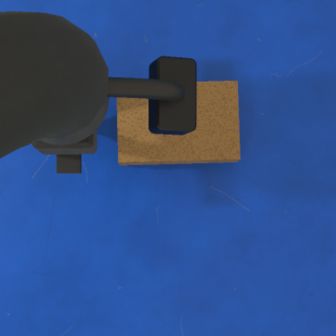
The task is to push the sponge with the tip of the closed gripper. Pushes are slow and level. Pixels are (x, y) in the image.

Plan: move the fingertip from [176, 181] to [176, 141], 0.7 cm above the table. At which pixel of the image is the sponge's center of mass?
[177, 123]

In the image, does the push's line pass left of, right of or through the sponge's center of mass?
Through it

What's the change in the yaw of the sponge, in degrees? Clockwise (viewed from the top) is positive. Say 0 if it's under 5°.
0
